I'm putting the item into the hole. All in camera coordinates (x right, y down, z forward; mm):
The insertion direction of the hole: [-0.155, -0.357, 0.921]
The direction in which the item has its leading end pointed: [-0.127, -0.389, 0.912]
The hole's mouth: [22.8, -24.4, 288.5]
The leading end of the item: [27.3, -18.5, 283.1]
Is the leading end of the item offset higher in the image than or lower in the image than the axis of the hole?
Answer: lower
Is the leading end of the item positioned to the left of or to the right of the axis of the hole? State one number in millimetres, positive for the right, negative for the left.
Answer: 3
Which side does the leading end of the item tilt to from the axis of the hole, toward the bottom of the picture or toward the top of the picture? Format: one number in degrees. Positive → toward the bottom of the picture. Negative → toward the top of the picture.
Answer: -2
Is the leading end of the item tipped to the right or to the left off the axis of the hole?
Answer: right
